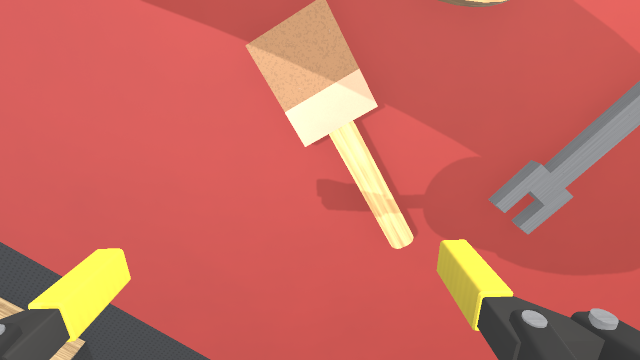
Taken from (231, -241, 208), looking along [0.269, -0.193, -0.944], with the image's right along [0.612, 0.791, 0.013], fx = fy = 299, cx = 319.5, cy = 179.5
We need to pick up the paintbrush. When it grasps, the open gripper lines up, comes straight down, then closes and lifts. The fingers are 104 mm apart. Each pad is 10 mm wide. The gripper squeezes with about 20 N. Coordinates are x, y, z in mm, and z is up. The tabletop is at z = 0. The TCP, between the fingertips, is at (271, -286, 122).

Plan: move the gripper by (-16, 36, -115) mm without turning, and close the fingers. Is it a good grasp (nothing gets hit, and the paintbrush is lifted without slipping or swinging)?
Yes.
